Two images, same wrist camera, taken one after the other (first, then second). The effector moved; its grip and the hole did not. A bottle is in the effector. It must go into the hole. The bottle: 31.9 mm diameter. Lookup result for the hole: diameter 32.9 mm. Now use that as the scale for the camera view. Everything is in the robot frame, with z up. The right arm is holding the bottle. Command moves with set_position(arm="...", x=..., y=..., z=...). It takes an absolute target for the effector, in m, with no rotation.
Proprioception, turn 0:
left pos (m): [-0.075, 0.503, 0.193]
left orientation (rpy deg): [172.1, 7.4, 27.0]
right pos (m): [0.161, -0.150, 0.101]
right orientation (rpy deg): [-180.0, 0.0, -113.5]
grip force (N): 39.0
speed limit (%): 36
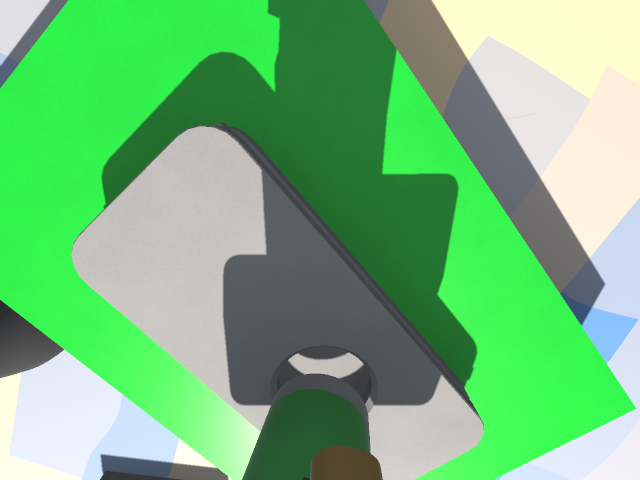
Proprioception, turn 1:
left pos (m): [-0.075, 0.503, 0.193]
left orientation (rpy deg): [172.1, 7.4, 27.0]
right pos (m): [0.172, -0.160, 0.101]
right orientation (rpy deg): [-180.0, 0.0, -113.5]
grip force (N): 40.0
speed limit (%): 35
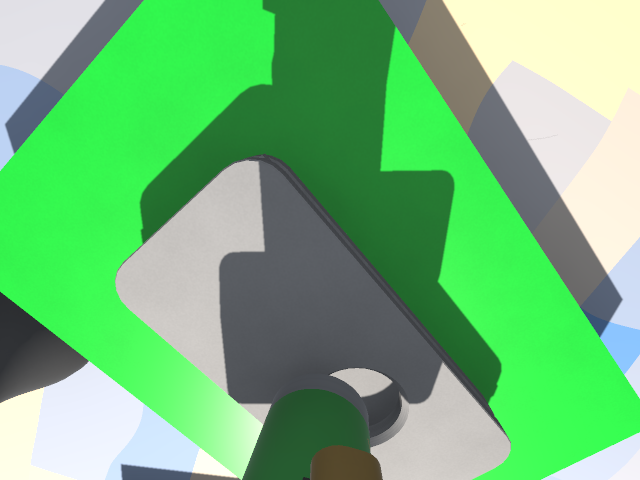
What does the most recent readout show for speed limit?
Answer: 35%

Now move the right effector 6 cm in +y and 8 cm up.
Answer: set_position(arm="right", x=0.172, y=-0.100, z=0.181)
